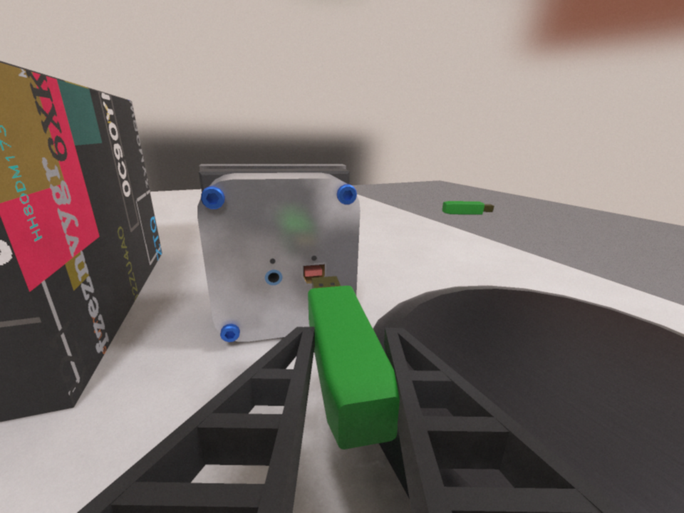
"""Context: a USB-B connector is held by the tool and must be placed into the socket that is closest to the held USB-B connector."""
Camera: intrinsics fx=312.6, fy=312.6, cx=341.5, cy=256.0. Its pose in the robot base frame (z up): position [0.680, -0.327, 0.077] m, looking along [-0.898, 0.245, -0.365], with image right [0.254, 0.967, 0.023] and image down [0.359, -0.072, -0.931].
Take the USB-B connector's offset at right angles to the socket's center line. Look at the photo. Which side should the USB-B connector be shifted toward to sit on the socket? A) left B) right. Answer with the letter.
A

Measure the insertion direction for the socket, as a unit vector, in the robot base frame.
[-1.00, 0.00, 0.00]

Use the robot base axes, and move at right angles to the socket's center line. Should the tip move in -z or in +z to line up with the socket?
-z

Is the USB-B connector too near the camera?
Yes

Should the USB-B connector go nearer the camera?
No

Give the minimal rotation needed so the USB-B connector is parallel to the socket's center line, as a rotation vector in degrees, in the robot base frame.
[0, 0, 3]

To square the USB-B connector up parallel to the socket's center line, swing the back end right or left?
right
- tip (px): (324, 286)
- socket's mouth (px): (314, 274)
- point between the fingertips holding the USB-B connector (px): (349, 335)
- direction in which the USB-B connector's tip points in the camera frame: [-0.20, -0.36, 0.91]
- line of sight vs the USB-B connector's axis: 28.2°
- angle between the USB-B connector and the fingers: 12.2°
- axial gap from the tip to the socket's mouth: 17 mm
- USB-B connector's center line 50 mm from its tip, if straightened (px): (380, 410)
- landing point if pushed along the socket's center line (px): (315, 266)
